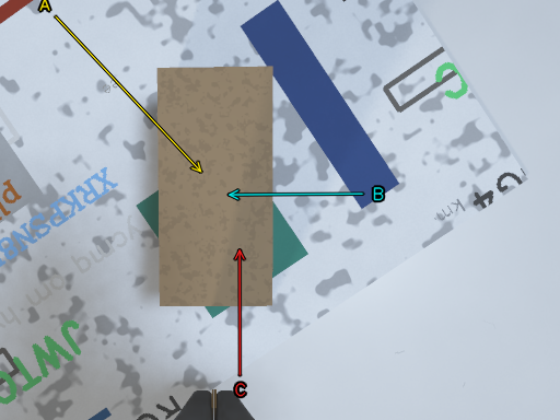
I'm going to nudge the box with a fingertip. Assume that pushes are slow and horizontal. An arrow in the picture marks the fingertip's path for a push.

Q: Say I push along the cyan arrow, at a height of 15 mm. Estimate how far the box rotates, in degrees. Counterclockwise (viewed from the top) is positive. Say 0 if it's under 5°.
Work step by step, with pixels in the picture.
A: The push goes from (362, 193) to (229, 194).
In the picture, it goes mostly left.
The center of mass is at (215, 194).
The push's line passes through the center of mass.
Pushing left, through the center of mass, slides it with almost no turn.
Answer: 0
